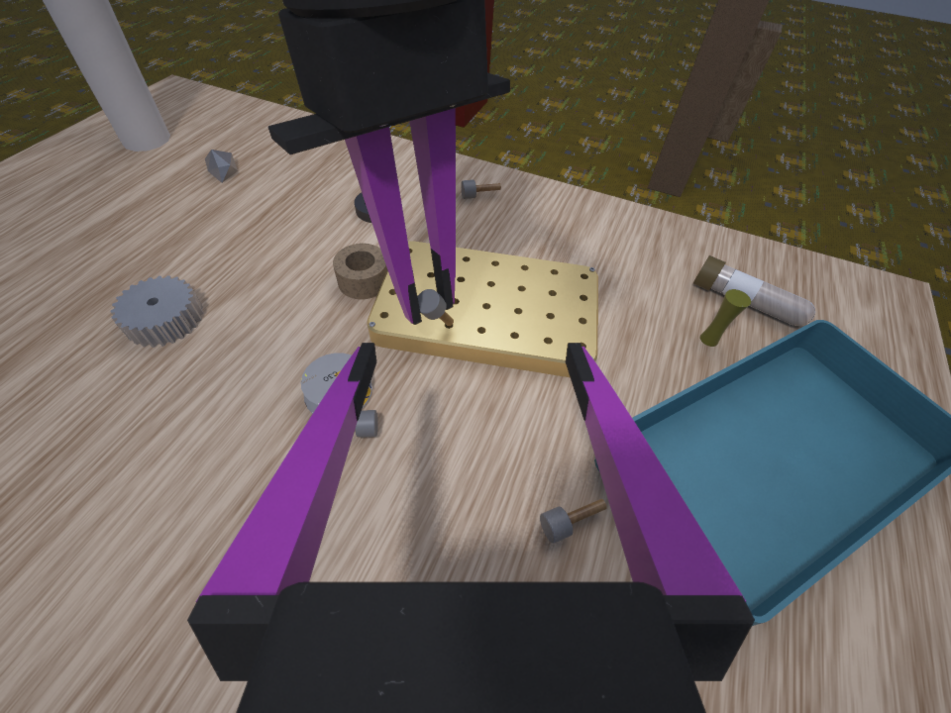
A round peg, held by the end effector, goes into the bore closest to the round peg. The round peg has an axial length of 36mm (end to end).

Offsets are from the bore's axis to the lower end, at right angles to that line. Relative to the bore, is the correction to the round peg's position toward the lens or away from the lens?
Away from the lens

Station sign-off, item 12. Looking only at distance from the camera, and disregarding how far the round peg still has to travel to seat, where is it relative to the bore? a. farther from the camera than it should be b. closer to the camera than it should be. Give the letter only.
b

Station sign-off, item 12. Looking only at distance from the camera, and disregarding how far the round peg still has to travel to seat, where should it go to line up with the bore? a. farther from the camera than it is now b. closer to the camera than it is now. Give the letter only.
a

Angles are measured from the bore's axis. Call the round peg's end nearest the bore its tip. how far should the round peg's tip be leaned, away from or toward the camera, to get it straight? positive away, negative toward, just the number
-18.7°

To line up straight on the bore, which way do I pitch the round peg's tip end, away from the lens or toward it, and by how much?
Toward the lens, 18.7°

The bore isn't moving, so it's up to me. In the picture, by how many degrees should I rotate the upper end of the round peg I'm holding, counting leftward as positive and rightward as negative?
-22.8°
